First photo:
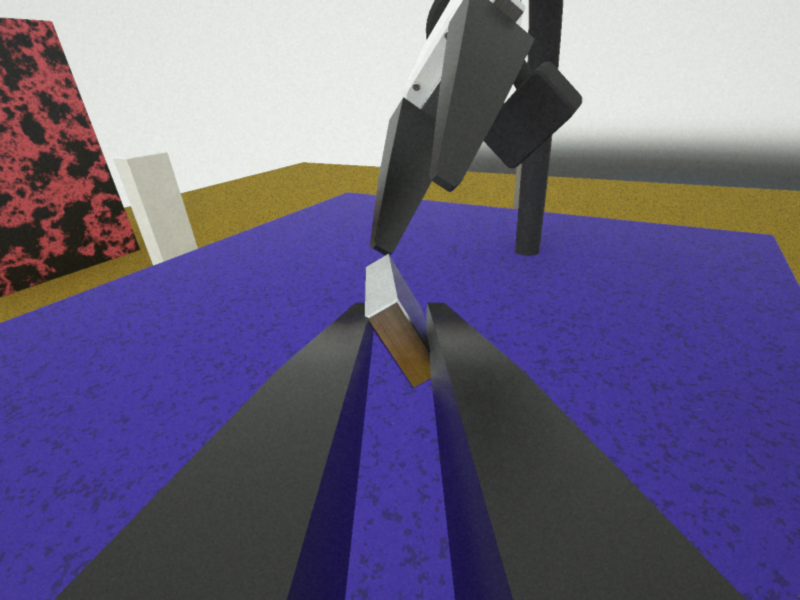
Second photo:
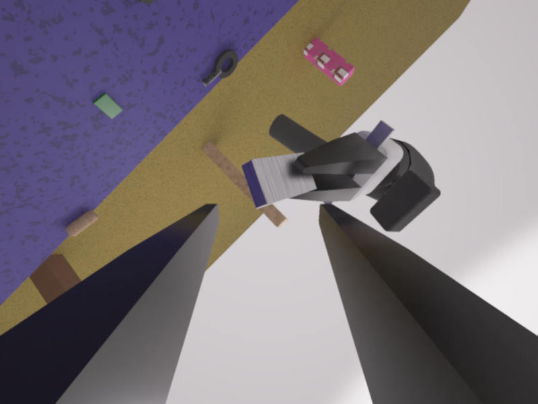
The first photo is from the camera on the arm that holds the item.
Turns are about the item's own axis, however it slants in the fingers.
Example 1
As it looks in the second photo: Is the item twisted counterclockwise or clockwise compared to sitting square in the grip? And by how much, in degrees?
30.0 degrees clockwise
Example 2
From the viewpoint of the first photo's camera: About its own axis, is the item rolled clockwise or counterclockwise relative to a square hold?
Counterclockwise
